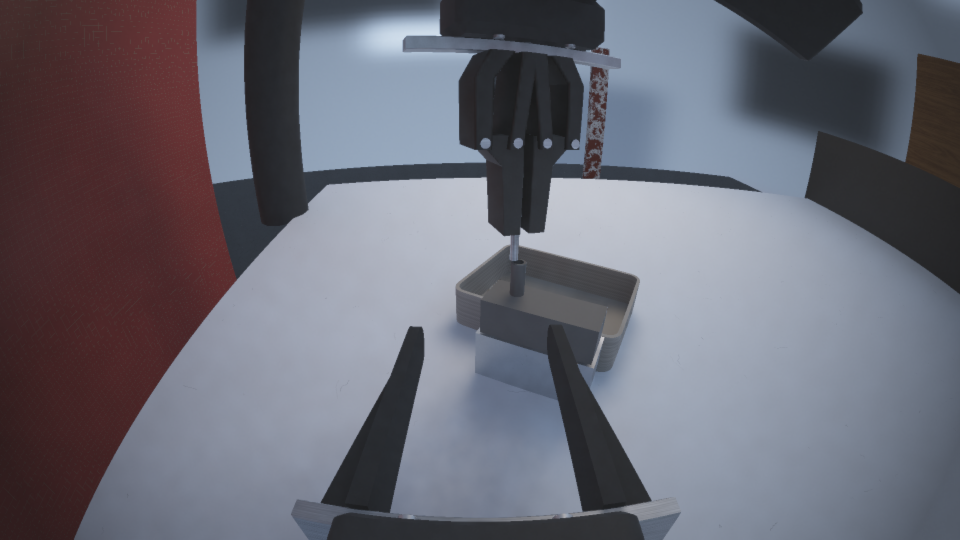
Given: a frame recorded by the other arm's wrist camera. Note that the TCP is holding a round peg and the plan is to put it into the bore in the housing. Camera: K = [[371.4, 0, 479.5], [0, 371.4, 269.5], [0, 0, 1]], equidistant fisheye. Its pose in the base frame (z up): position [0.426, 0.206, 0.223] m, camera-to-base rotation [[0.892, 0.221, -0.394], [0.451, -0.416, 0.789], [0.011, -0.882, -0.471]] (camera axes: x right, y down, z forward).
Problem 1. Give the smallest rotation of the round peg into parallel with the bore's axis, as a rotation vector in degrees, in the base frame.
[2, 1, 0]
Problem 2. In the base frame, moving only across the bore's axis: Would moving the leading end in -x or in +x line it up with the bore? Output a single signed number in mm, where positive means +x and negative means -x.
3
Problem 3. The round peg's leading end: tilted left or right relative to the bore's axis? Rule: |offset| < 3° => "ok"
ok
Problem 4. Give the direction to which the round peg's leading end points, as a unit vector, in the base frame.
[0.02, -0.04, -1.00]
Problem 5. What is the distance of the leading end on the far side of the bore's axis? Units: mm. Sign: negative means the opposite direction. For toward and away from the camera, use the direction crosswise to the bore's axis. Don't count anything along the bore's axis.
1
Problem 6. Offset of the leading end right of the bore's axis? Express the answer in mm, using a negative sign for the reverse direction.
-3
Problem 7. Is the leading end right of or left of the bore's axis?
left
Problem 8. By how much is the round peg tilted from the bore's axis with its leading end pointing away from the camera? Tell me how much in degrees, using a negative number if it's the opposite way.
-2
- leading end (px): (513, 260)
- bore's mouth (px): (519, 261)
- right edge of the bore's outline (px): (524, 262)
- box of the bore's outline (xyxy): [513, 259, 524, 264]
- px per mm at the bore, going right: 1.9
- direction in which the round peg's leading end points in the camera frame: [-0.01, 0.90, 0.43]
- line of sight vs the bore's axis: 63°
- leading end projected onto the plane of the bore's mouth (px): (513, 261)
